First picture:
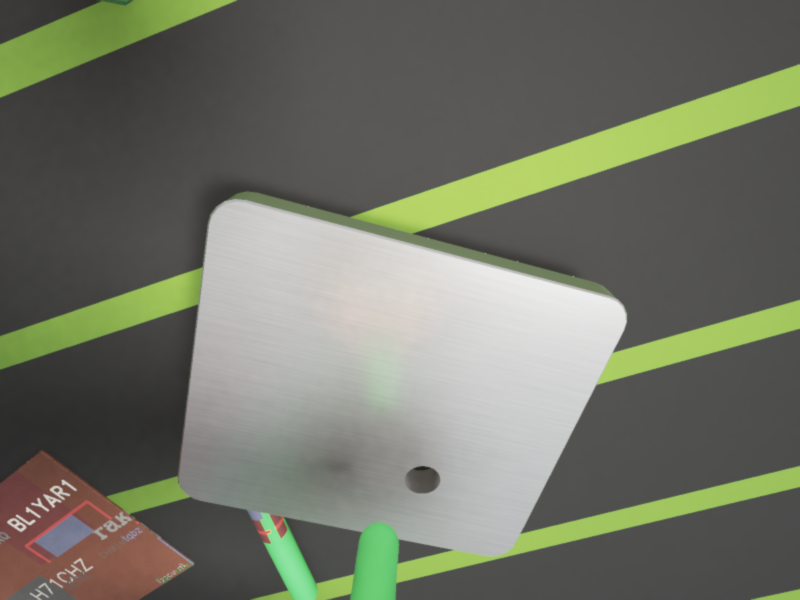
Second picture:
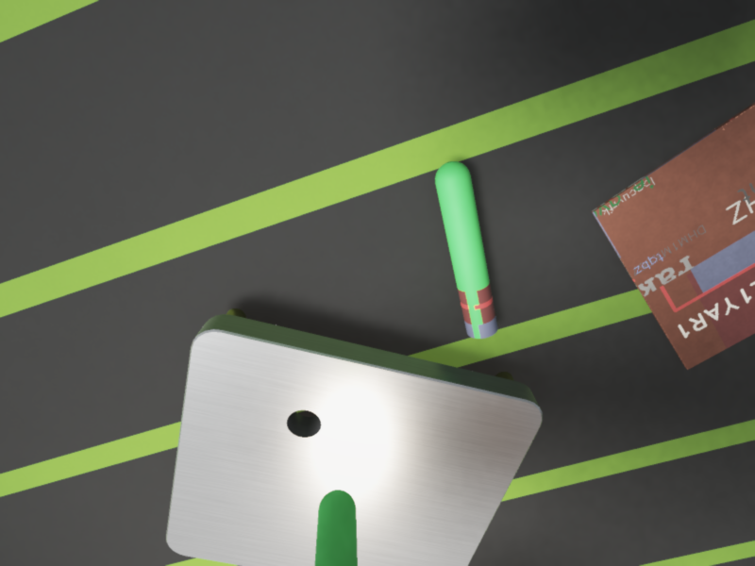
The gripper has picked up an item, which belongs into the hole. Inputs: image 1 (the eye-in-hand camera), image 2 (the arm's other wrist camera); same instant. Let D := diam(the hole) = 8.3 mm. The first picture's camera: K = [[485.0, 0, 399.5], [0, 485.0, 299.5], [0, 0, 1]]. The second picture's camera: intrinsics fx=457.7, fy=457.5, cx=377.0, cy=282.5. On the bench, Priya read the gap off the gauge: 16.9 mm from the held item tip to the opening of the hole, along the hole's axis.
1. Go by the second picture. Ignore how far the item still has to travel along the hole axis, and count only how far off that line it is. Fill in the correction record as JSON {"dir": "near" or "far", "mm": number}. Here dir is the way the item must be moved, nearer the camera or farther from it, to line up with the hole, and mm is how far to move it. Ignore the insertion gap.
{"dir": "near", "mm": 2.5}
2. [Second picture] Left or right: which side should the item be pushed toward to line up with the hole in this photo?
left
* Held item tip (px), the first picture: (380, 528)
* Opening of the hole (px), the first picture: (422, 480)
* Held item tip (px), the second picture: (337, 495)
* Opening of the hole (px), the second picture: (304, 424)
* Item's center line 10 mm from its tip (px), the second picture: (336, 538)
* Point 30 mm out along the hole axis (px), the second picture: (279, 539)
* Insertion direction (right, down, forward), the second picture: [0.00, -0.40, 0.92]
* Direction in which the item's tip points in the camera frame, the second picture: [-0.06, -0.39, 0.92]
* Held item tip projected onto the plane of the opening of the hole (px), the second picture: (342, 437)
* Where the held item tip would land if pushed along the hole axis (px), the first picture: (382, 466)
